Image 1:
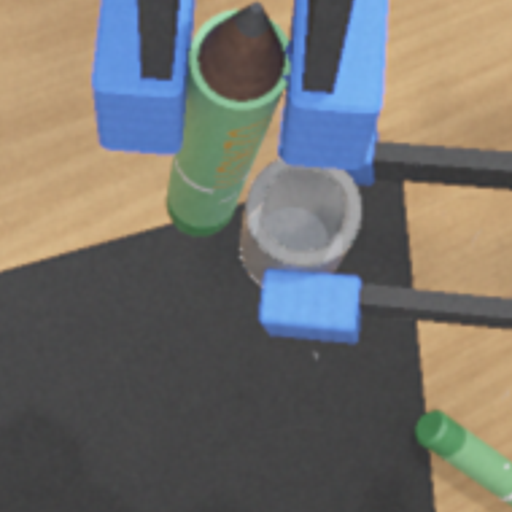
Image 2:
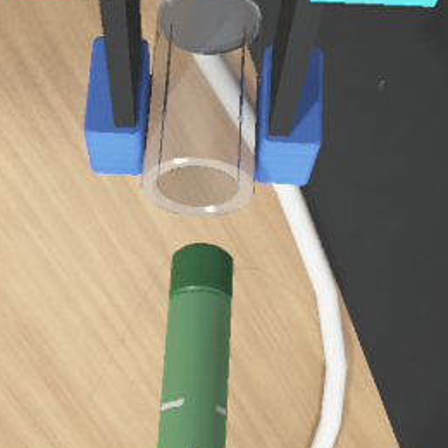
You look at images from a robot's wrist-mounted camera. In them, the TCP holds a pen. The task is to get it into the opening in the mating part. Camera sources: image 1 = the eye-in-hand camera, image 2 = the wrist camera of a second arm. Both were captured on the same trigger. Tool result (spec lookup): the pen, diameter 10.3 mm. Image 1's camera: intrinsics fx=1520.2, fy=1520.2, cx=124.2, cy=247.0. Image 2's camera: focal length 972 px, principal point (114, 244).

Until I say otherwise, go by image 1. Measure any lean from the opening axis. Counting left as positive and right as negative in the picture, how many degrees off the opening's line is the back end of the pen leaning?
-3°
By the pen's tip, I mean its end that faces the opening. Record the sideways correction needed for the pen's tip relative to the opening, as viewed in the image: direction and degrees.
Right, 3°
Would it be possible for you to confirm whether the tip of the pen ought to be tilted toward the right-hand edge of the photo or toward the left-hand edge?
It ought to be tilted toward the right-hand edge.
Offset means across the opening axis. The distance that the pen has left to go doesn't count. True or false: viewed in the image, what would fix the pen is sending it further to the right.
True
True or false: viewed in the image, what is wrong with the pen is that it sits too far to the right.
False
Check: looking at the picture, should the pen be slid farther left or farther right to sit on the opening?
Farther right
